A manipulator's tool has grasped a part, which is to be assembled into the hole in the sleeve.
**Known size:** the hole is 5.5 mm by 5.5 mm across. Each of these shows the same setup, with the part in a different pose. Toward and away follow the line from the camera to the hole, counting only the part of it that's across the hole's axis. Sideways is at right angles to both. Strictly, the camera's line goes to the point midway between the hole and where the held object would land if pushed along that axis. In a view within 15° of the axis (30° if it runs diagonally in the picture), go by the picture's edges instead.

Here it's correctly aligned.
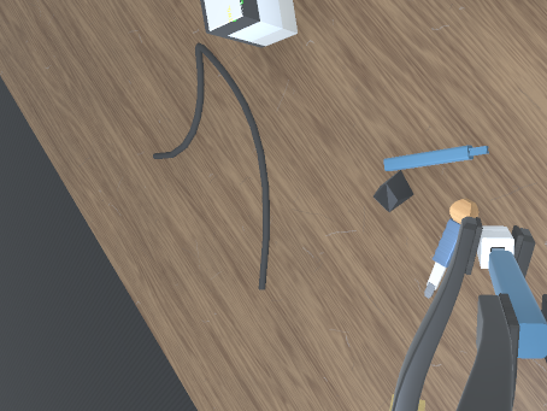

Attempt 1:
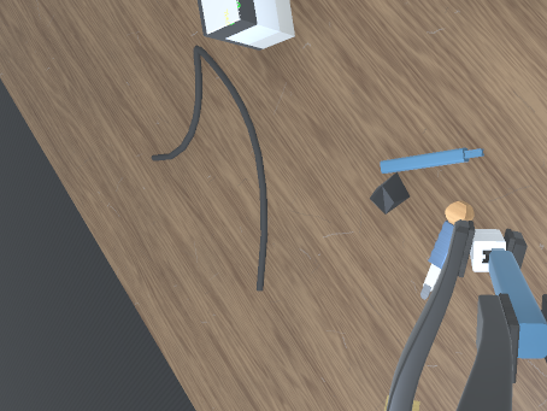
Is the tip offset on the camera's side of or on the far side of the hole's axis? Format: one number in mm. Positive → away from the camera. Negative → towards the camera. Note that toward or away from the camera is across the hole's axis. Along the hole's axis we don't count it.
-0.7
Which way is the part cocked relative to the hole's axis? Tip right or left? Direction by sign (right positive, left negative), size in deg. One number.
0
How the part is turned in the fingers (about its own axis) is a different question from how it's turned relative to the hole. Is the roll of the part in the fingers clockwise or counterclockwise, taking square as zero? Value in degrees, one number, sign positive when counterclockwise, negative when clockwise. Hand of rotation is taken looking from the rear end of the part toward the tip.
0
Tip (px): (497, 253)
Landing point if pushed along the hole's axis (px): (496, 252)

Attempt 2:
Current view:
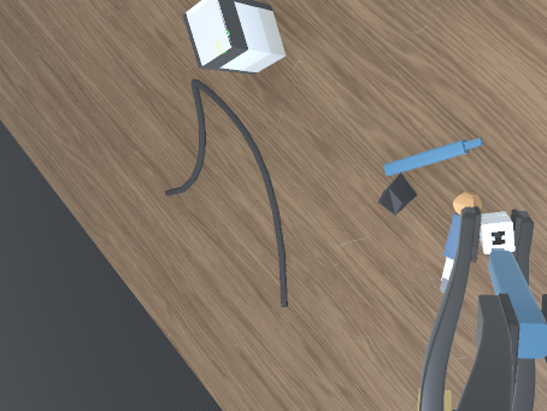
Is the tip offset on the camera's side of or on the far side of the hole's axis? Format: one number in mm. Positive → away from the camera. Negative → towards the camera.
3.4
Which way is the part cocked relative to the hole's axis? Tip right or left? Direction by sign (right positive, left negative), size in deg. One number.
0
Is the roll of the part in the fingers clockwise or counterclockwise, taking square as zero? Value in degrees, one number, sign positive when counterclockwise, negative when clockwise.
0
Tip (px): (497, 253)
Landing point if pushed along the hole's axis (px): (495, 248)

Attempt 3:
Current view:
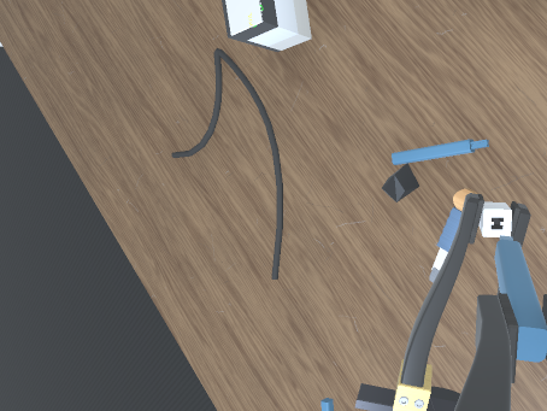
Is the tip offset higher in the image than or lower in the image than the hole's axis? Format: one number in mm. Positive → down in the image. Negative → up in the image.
1.7
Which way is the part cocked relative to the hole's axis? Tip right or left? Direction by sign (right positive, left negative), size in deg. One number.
2
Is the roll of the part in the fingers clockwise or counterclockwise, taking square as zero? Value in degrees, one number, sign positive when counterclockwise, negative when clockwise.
-5
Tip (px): (505, 241)
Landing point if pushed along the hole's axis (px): (497, 227)

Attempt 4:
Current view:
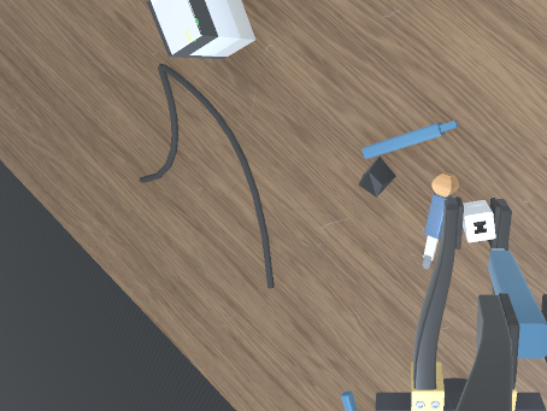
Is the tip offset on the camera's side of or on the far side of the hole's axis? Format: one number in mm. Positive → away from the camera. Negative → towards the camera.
3.2
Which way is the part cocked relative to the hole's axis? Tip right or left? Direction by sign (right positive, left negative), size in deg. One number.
1
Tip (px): (497, 253)
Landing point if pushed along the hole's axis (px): (486, 231)

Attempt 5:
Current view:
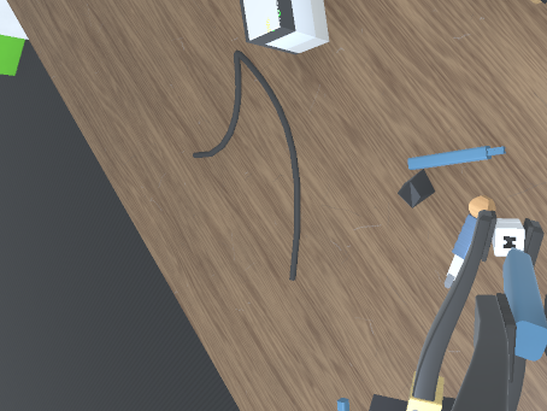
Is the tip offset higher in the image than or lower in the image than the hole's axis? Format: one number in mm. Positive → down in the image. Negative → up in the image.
-1.8
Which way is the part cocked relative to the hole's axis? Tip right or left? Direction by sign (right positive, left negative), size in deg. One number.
3
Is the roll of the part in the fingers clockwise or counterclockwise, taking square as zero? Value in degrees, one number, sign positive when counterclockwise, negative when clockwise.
-17
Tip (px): (515, 254)
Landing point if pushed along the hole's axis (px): (509, 238)

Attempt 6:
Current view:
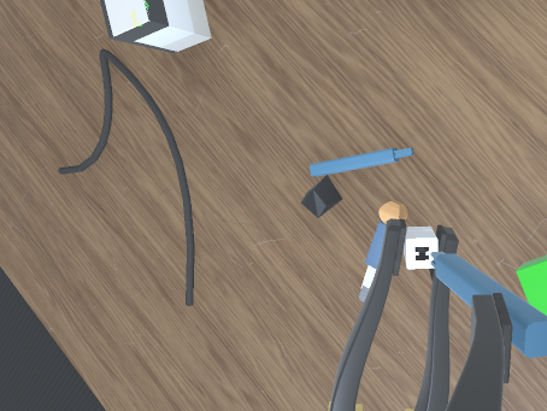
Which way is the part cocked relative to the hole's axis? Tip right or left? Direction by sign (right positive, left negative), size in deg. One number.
-12
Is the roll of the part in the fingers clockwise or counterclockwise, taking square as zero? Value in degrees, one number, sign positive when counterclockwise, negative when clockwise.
0
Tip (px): (436, 257)
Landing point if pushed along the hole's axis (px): (434, 252)

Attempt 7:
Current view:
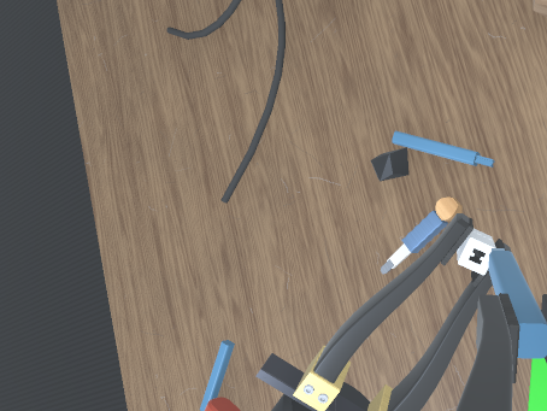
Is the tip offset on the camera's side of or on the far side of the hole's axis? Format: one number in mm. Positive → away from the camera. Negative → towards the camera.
-2.1
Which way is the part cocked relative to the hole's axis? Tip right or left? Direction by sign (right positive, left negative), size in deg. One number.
0
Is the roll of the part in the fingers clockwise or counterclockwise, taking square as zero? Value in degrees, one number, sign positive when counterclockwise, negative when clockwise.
0
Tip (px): (497, 253)
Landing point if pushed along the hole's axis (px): (494, 246)
